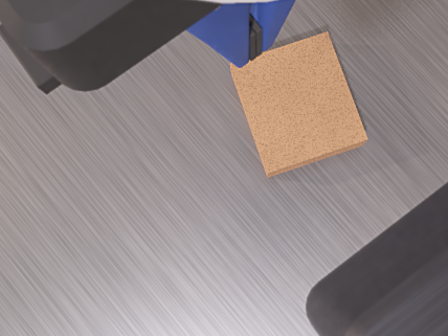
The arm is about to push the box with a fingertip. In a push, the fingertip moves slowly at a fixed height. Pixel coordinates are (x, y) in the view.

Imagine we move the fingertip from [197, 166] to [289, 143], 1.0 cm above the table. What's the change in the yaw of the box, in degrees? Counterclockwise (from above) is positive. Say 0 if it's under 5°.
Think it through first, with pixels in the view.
In the view, it goes mostly right.
The center of mass is at [297, 105].
The push's line passes below the center of mass.
Pushing right, below the center of mass, turns it counterclockwise.
Answer: 23
